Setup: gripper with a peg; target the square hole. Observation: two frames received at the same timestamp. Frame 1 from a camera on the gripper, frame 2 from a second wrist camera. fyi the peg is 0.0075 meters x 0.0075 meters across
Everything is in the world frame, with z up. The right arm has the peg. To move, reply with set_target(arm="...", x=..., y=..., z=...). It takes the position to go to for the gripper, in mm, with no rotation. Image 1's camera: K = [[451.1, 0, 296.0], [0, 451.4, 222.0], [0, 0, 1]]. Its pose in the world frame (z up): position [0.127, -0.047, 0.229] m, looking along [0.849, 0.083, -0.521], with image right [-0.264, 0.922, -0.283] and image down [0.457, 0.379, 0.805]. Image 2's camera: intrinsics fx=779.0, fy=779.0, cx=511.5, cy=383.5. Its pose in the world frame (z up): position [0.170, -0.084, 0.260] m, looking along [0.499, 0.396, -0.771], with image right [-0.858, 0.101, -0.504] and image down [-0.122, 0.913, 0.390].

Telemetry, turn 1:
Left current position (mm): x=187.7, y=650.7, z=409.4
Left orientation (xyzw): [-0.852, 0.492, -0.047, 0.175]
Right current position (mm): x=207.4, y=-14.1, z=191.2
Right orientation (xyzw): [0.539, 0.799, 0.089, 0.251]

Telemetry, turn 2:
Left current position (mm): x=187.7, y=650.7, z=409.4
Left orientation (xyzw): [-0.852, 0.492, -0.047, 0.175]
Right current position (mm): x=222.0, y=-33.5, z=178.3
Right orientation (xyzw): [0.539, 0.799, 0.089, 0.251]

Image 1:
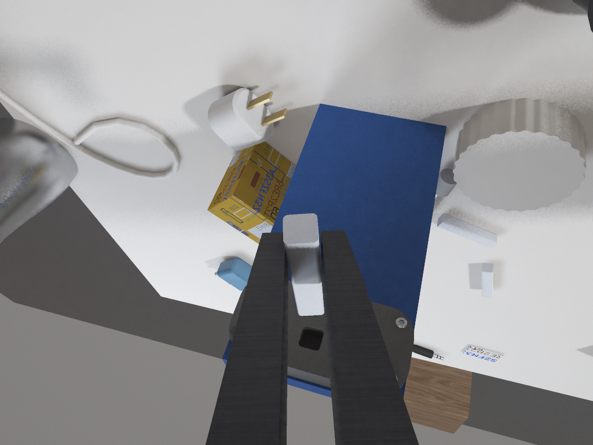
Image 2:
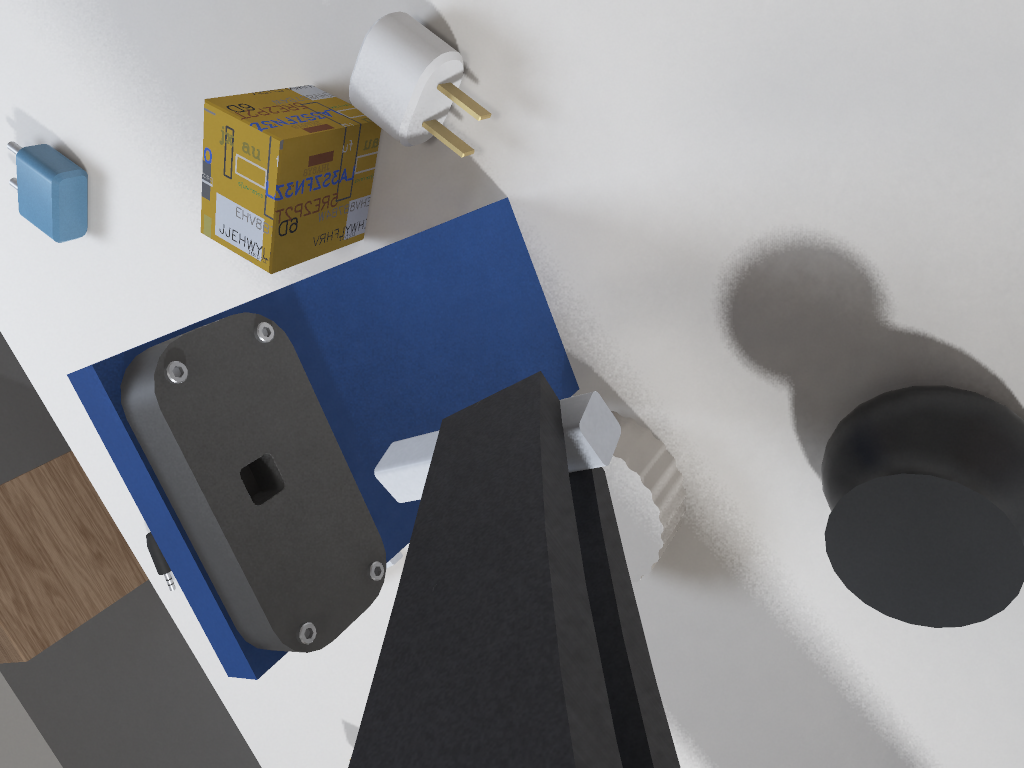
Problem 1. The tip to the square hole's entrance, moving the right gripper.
set_target(arm="right", x=259.4, y=-22.5, z=175.2)
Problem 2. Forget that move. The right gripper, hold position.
set_target(arm="right", x=222.0, y=-33.5, z=178.3)
